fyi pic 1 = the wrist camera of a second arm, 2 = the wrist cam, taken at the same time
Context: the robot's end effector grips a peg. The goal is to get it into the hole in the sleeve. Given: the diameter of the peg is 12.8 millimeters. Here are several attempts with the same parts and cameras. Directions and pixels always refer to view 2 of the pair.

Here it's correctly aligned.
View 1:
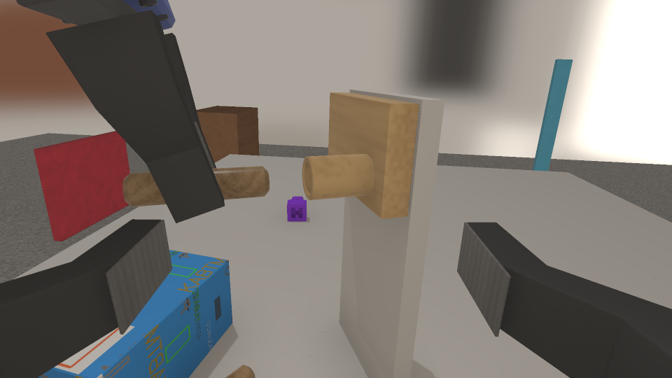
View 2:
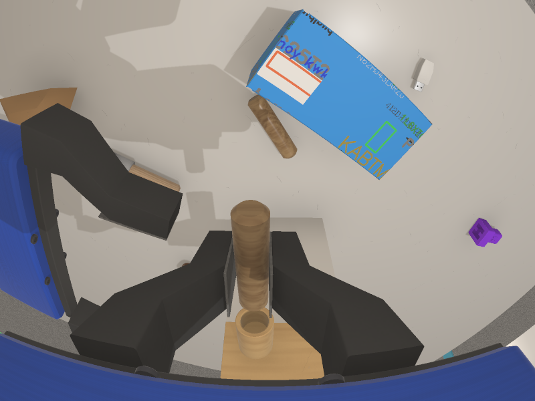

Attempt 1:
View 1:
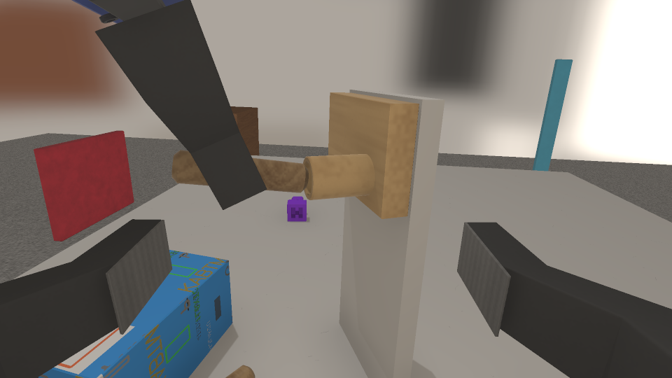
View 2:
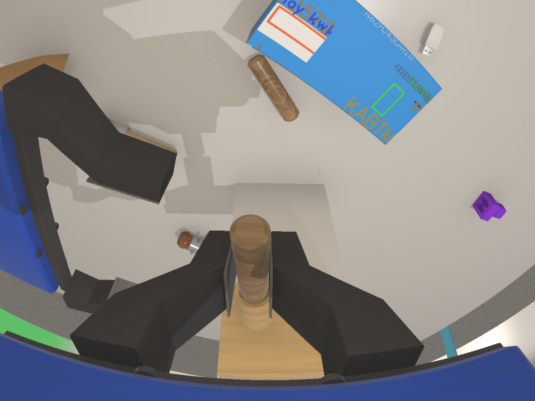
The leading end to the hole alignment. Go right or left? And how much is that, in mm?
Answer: right, 0.2 mm
